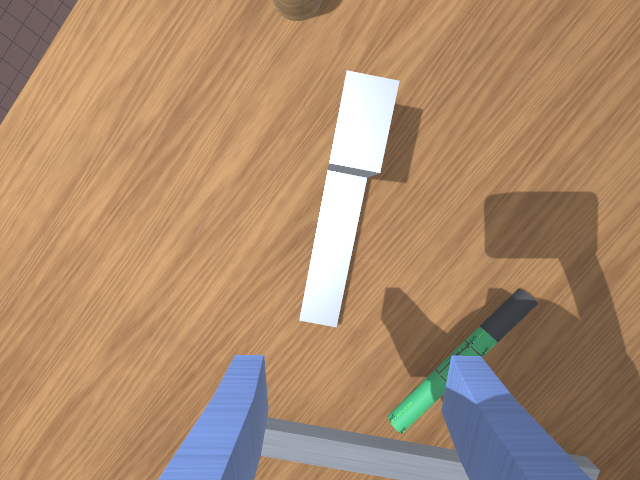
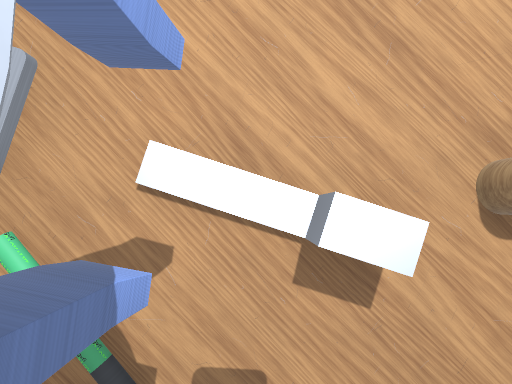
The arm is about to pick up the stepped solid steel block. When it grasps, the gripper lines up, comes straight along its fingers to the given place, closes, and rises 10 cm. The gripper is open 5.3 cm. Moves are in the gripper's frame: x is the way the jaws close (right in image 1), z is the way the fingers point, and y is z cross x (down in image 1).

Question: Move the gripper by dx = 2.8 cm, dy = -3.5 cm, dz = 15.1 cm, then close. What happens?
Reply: A finger hits the stepped solid steel block on the way in.

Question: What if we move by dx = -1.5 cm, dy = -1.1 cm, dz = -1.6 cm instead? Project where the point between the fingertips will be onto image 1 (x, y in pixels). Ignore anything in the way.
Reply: (301, 402)

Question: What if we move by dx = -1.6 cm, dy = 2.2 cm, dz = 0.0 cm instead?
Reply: (302, 436)

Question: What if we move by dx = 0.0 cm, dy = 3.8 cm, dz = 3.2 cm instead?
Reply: (345, 395)
